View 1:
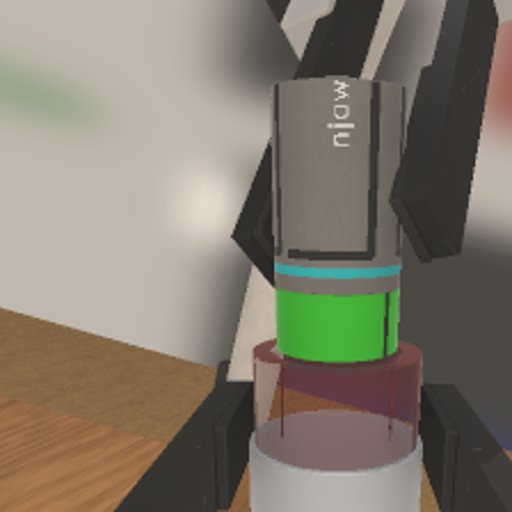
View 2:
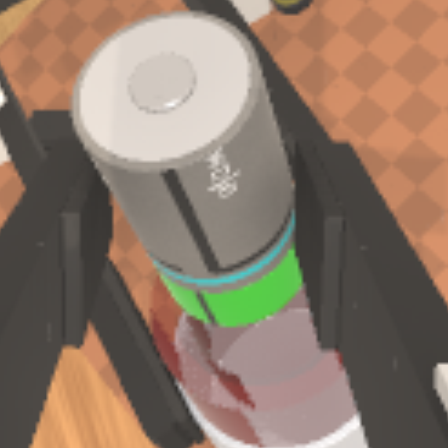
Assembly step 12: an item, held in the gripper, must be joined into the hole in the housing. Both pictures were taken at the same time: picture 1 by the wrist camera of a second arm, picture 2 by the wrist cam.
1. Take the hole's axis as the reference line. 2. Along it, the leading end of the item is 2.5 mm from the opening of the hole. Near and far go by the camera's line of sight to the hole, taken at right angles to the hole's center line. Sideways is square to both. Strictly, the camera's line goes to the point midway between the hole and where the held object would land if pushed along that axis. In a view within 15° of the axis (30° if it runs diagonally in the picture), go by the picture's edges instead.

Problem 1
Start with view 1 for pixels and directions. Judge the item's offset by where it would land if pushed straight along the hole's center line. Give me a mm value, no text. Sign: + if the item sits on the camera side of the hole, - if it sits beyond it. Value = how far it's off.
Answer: 7.9

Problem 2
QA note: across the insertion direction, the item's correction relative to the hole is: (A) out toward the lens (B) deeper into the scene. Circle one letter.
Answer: B

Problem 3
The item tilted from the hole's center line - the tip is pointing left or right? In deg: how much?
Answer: 0°
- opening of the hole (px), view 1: (337, 350)
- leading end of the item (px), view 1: (336, 347)
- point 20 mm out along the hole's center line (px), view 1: (339, 261)
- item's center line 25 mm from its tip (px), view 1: (338, 227)
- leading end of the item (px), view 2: (236, 256)
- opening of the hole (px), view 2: (259, 298)
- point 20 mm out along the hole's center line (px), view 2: (237, 246)
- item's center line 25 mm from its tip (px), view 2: (204, 182)
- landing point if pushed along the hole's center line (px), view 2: (239, 262)
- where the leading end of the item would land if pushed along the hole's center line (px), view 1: (336, 359)

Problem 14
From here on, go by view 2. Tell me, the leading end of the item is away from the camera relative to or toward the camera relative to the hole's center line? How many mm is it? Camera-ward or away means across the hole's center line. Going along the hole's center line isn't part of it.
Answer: away, 7.9 mm

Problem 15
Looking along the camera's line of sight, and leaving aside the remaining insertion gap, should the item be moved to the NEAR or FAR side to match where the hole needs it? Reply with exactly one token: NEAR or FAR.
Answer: NEAR
